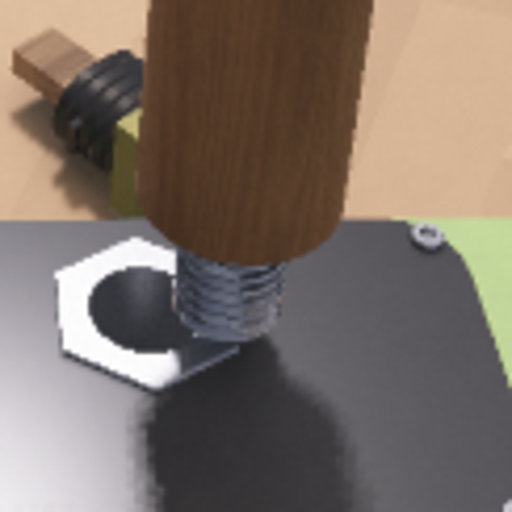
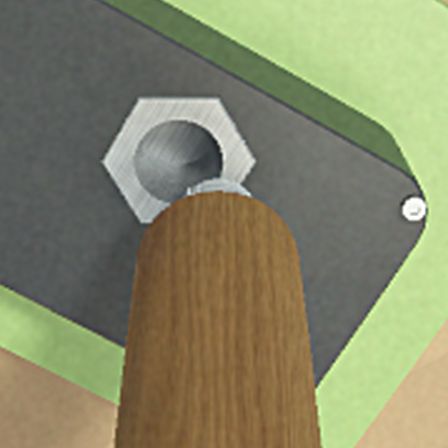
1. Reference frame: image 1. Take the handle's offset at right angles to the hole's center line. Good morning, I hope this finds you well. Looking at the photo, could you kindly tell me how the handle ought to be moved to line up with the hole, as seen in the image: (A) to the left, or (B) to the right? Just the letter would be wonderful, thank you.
A
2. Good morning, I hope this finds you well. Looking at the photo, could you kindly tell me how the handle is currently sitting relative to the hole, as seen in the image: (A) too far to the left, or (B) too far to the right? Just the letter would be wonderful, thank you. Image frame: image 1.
B
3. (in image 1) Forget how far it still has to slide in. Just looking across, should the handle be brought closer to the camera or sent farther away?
farther away
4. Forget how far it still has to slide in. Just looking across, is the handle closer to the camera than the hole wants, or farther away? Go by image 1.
closer
